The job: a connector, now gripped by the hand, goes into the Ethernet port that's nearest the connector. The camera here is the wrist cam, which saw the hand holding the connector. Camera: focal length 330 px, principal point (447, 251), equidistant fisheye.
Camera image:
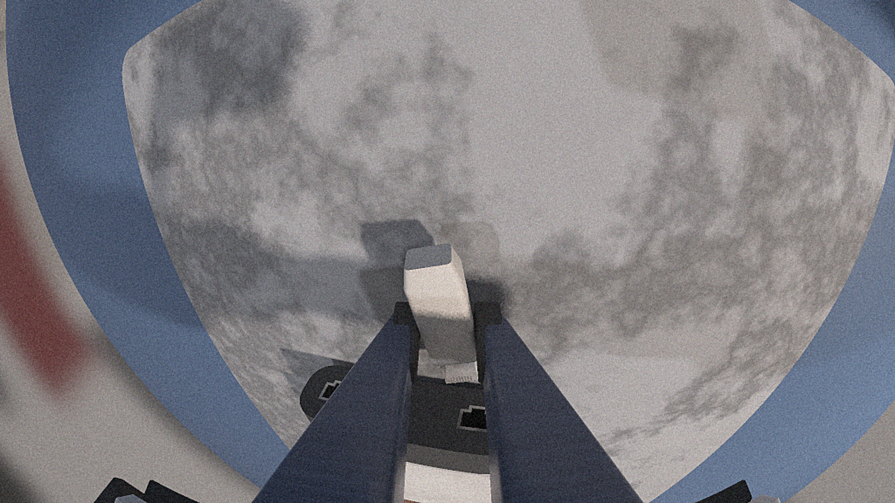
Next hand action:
Swing the connector's back end 8 degrees right and 6 degrees farther from the camera, pivoting on its tip. Turn it 11 degrees clockwise, as seen from its back end. Move the connector 6 mm right and 8 mm closer to the camera. Then slide it straight in.
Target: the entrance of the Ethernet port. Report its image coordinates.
(476, 420)
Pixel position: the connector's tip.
(461, 374)
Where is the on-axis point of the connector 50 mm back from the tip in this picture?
(432, 272)
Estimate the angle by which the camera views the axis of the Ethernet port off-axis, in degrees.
30 degrees
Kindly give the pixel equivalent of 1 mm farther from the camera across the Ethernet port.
2.1
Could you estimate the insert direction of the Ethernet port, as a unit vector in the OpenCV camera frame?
[0.03, 0.86, 0.52]
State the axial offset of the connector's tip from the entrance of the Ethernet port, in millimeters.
20 mm
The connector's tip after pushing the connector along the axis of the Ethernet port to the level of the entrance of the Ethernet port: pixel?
(462, 403)
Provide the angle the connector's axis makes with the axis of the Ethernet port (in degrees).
10 degrees
